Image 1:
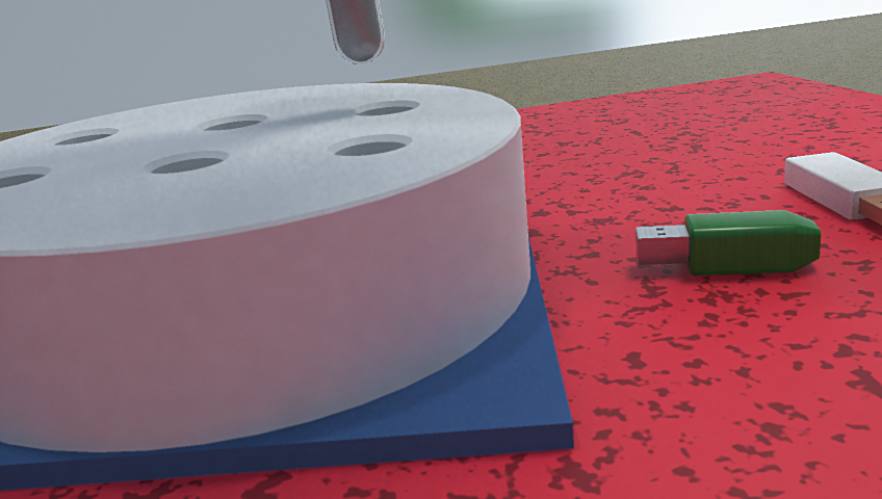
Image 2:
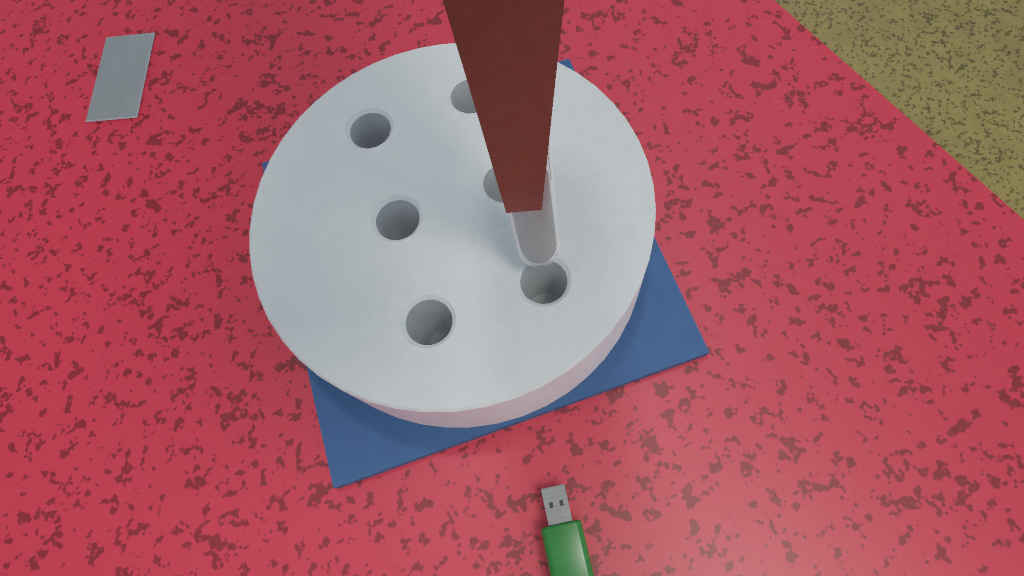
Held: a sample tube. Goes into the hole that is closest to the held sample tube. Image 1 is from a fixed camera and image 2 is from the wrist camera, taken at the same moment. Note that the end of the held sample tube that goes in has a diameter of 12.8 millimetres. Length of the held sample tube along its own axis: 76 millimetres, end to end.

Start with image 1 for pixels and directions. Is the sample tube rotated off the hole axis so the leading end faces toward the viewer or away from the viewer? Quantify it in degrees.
away, 0.4°
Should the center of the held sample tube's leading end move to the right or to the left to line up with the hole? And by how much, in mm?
right, 4 mm
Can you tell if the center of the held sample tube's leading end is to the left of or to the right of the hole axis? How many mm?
left, 4 mm
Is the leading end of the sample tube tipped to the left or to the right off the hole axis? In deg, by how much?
right, 3.2°
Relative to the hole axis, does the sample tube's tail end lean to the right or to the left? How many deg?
left, 3.2°
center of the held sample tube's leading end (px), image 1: (363, 64)
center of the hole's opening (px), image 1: (384, 107)
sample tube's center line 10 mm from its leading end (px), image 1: (356, 23)
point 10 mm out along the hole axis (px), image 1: (379, 68)
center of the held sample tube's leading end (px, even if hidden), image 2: (539, 255)
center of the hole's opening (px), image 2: (543, 279)
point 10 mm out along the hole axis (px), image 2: (542, 268)
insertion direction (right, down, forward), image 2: [0.09, 0.34, 0.93]
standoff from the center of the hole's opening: 11 mm
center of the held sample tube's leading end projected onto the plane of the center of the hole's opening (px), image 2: (541, 268)
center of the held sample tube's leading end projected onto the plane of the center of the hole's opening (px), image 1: (369, 108)
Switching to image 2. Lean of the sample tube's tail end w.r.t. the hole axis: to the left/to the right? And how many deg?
left, 1.4°
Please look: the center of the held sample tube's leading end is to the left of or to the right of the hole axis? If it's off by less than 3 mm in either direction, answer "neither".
neither
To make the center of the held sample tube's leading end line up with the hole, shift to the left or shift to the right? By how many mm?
0 mm
